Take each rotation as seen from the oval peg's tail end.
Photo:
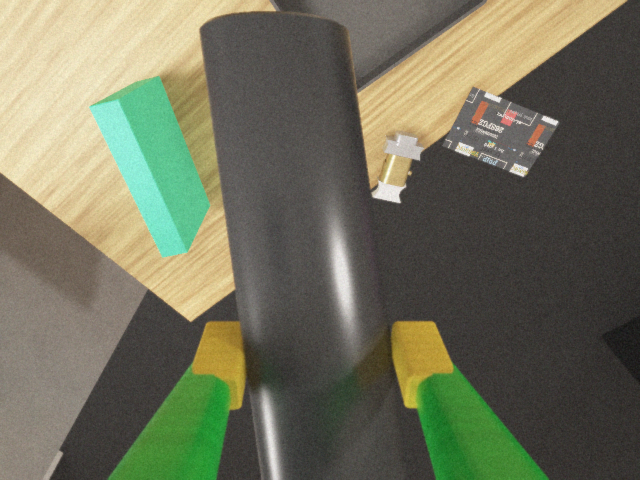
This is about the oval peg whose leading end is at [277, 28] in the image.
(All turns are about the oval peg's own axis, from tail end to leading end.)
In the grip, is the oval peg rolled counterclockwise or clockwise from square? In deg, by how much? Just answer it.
20.3° clockwise
